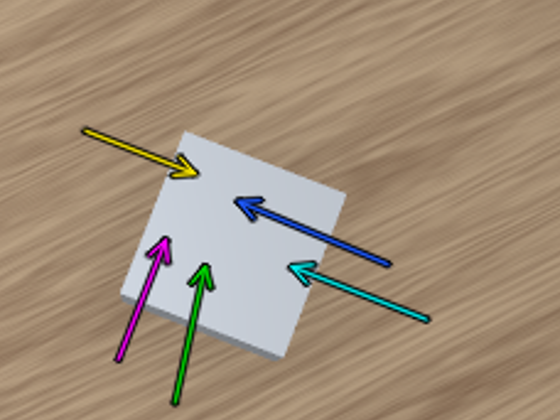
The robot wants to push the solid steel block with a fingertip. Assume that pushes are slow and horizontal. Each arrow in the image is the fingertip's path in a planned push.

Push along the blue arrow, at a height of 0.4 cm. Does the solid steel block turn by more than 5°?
Yes.
